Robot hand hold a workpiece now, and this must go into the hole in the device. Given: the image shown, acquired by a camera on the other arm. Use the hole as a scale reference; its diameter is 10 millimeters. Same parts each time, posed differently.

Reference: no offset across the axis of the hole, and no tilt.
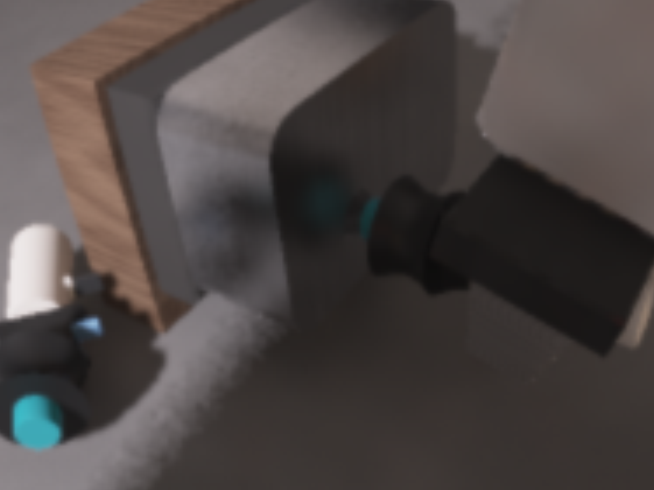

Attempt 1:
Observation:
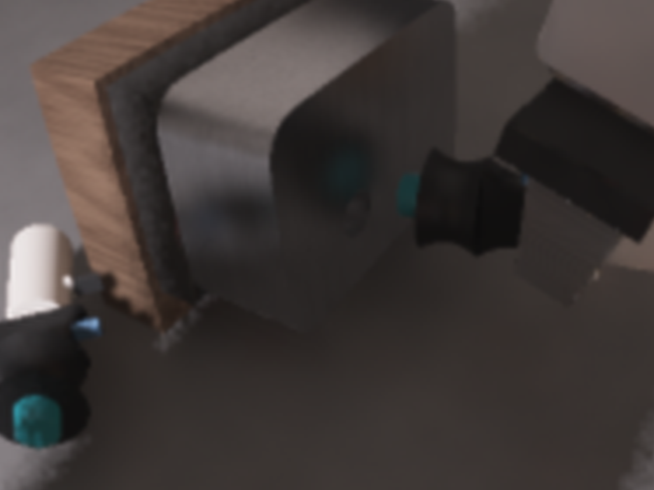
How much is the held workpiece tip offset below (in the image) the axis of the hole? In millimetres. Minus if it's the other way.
-7
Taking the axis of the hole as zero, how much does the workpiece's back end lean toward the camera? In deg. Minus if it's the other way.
-10
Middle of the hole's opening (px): (357, 214)

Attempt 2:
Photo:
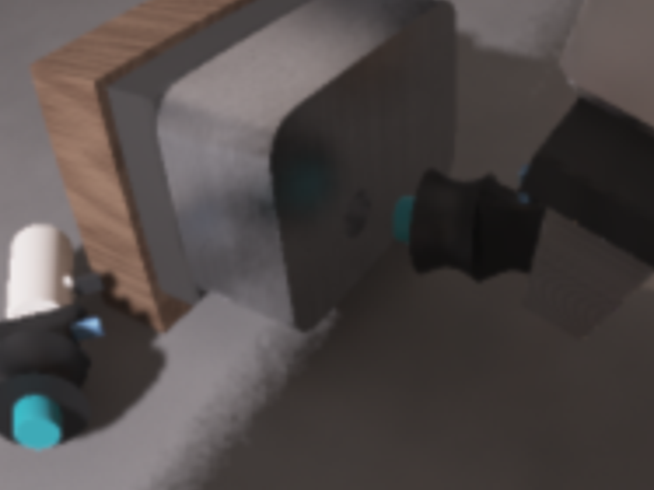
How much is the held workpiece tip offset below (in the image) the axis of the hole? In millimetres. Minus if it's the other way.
-2
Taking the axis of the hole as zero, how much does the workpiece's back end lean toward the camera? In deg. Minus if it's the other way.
-4
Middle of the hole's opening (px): (357, 214)

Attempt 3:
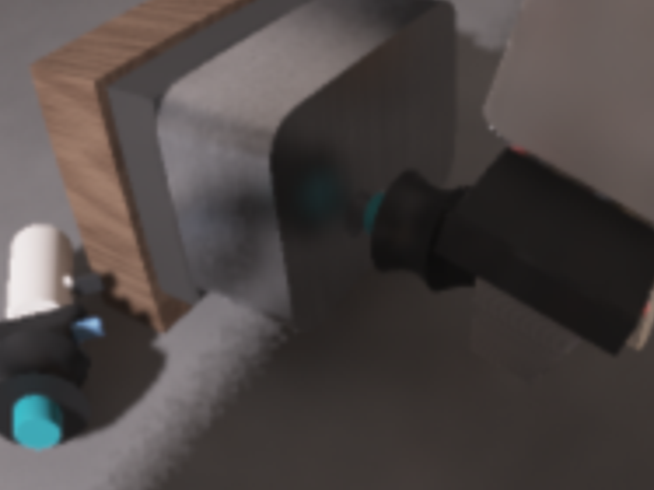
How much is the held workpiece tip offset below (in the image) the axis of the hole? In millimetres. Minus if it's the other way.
-1
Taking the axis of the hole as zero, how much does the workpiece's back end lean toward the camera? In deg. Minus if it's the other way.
1
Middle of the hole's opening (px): (357, 214)

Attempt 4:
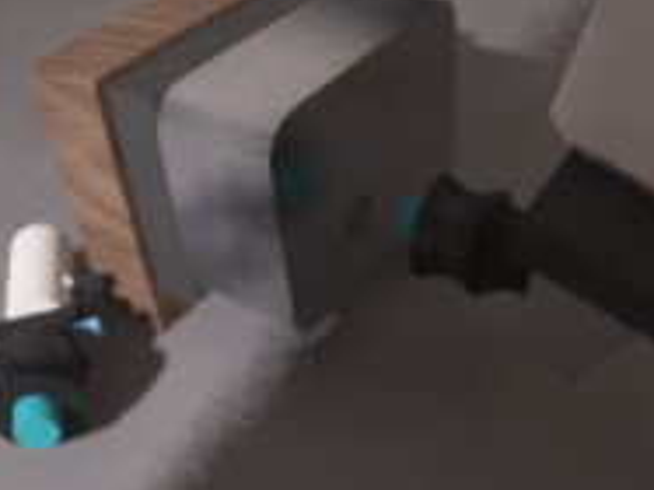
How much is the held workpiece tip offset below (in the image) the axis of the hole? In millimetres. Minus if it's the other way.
-2
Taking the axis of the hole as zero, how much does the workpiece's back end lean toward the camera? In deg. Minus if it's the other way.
-1
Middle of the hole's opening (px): (357, 214)

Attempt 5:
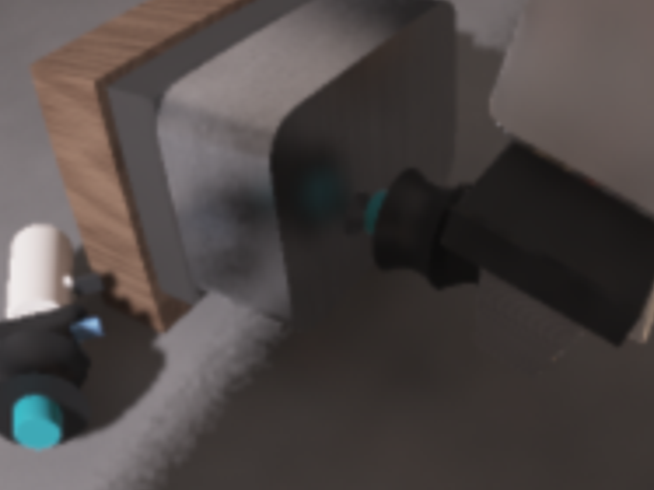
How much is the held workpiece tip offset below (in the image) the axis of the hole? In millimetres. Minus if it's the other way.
-2
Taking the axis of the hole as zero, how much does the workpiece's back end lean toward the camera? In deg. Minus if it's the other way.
0
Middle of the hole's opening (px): (357, 214)
